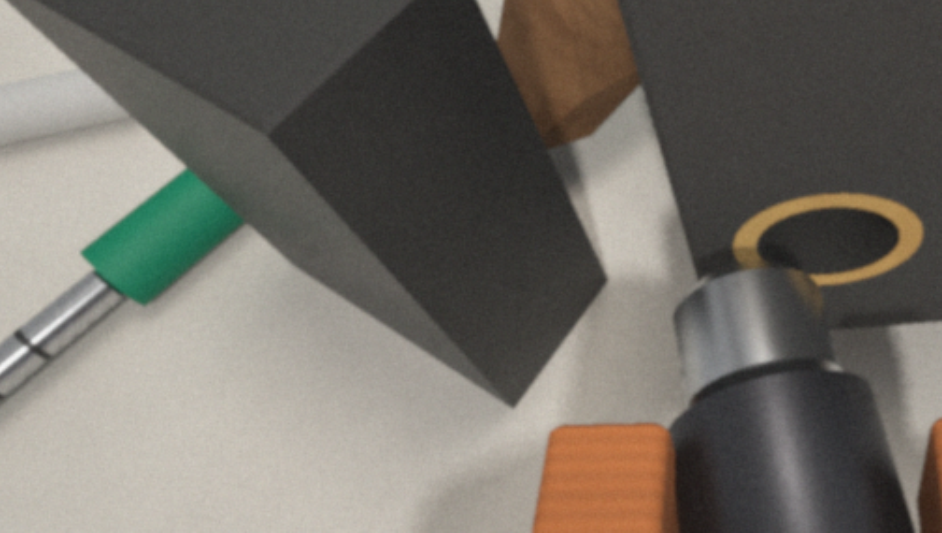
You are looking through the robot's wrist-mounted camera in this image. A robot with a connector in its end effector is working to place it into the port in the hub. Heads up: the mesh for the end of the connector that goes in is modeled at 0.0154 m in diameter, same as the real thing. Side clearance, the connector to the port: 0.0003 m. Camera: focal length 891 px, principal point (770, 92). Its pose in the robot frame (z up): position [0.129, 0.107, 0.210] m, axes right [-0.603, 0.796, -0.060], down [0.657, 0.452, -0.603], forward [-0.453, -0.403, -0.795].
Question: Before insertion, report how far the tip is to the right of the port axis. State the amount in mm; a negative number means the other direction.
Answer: -9.6
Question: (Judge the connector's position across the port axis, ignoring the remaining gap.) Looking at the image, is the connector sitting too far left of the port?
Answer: Yes
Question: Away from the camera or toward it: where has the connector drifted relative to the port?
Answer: Toward it
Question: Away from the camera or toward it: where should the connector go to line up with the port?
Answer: Away from it
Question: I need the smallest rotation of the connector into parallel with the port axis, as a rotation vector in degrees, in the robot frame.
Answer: [-2, 2, -9]
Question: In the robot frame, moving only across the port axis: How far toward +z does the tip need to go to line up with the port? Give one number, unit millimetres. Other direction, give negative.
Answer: -2.1
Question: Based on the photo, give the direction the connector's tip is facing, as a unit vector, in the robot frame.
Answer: [-0.65, -0.76, -0.04]
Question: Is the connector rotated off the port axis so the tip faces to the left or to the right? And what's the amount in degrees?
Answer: 9° left
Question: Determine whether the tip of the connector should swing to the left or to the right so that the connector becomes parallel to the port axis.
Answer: Right
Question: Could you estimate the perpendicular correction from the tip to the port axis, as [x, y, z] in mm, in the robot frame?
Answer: [-6.2, 7.3, -2.1]
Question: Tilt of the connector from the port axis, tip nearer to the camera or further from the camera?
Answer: Further
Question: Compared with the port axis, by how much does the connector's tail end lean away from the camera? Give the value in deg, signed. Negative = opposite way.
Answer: -2
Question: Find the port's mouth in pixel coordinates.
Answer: (828, 243)
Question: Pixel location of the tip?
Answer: (742, 287)
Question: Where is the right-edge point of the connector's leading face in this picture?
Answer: (792, 276)
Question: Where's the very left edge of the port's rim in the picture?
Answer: (756, 248)
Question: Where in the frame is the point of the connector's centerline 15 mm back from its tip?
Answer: (773, 428)
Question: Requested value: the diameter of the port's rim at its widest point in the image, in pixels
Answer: 145
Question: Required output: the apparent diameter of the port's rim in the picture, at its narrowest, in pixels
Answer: 67
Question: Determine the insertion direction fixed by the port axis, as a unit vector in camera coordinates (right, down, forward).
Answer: [-0.06, -0.79, 0.61]
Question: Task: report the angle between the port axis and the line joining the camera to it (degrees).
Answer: 63
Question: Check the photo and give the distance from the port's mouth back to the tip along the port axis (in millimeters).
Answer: 5.5
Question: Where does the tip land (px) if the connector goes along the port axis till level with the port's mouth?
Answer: (740, 240)
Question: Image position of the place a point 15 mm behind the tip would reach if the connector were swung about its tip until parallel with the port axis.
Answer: (748, 434)
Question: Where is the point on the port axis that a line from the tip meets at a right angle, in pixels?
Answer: (833, 289)
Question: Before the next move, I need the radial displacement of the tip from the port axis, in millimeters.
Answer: 9.8
